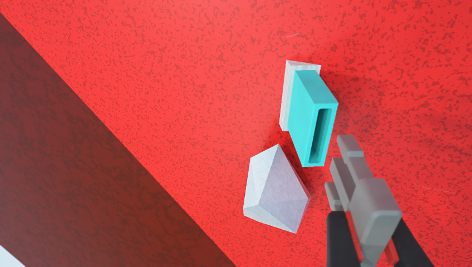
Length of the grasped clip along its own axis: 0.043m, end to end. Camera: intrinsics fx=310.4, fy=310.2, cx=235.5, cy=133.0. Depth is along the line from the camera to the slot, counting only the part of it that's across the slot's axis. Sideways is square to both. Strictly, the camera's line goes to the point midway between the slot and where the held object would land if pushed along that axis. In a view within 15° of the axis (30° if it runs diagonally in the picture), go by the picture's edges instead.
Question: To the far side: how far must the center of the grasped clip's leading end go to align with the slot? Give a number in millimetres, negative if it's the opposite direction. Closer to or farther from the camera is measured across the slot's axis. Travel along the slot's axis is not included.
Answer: +4.4

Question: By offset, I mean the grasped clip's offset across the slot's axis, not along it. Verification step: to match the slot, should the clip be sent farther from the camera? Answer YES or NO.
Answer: YES

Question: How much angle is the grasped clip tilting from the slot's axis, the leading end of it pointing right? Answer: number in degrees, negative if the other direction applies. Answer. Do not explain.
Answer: +5

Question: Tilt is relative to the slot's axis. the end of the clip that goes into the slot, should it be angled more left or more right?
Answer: left

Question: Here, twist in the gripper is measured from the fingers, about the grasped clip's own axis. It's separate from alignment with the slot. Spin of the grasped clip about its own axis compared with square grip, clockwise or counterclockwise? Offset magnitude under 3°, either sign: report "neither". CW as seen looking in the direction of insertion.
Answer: neither

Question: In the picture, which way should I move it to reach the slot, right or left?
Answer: left

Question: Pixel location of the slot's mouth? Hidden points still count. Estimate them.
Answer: (319, 137)

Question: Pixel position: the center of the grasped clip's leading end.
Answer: (337, 162)

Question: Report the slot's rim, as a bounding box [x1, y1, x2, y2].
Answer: [308, 108, 332, 163]

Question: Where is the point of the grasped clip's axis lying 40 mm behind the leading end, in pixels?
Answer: (369, 242)

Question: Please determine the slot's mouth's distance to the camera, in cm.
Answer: 16.6 cm

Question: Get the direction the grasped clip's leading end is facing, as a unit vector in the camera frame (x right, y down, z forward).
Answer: [-0.01, -0.61, 0.80]

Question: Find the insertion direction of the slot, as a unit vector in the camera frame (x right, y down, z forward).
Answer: [-0.08, -0.57, 0.82]

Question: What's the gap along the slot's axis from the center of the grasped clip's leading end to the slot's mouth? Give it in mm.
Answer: 25.6 mm

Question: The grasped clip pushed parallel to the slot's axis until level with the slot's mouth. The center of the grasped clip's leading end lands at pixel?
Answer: (320, 129)

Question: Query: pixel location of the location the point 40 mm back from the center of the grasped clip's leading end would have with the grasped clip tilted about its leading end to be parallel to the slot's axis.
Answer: (379, 239)

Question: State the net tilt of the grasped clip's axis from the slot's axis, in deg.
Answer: 5°
